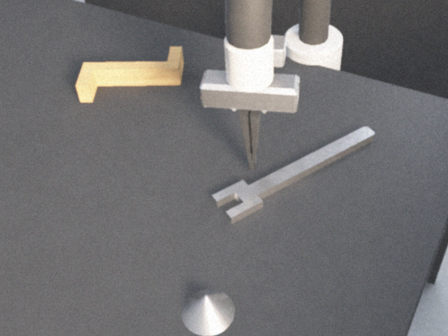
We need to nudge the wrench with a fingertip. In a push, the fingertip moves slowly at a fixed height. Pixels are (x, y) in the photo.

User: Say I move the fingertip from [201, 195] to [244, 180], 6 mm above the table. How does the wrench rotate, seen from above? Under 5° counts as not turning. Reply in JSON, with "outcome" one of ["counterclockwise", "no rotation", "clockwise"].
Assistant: {"outcome": "no rotation"}
